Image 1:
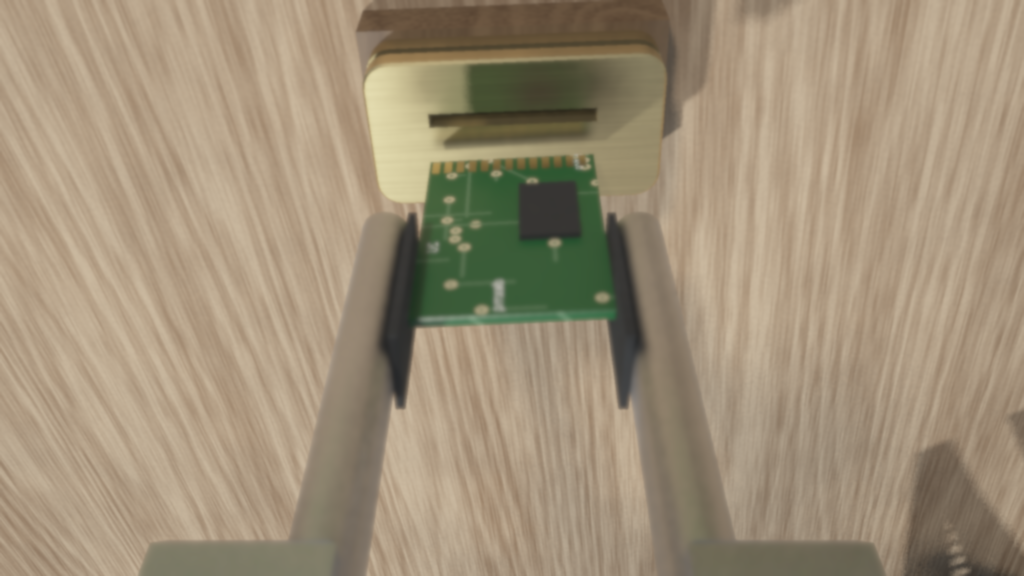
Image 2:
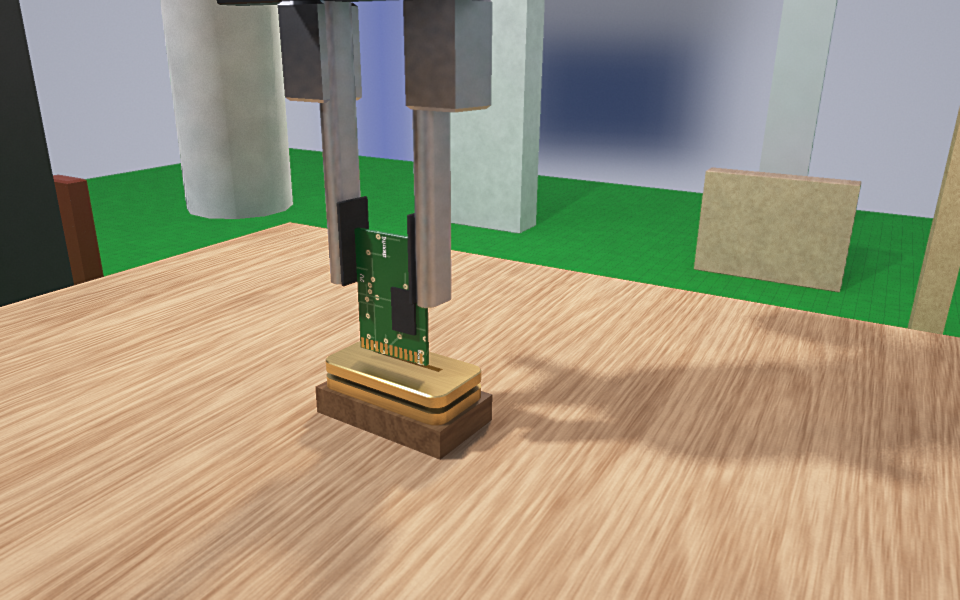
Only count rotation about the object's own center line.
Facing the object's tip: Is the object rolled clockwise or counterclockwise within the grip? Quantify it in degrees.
3° clockwise

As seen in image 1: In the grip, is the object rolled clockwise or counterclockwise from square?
Counterclockwise

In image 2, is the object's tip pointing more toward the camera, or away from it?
Away
